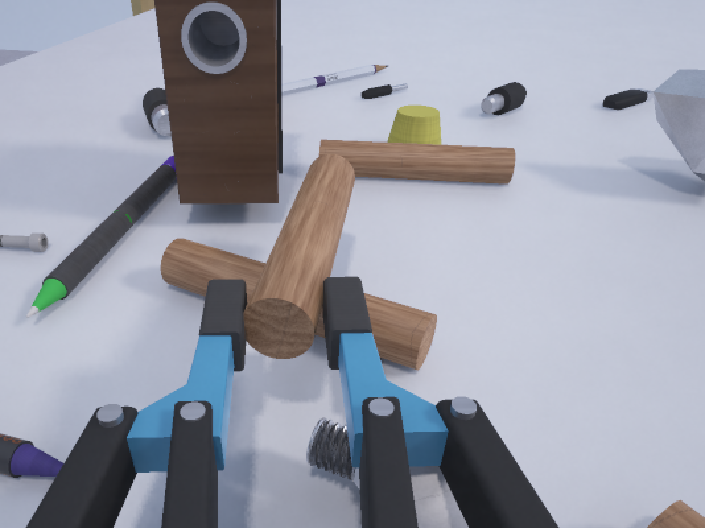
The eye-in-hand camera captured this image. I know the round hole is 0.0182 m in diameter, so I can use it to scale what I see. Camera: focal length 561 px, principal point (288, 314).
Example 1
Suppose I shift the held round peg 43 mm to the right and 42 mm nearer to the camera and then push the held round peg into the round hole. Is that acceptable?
No. That move goes the wrong way. Tilt the held round peg's tail end 12 deg to the right, pivoting on its tip. Shift the held round peg 43 mm to the left and 42 mm nearer to the camera. Then guide it straight in.
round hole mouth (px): (214, 39)
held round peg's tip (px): (331, 177)
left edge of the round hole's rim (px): (188, 38)
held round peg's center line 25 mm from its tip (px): (321, 205)
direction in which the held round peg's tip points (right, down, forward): [0.19, -0.57, 0.80]
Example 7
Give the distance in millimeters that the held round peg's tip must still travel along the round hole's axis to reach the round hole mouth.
Can't tell exactly when looking along the axis: probably 6 to 30 mm. A side view would settle it.
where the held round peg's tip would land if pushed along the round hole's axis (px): (327, 156)
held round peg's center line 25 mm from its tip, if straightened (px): (336, 207)
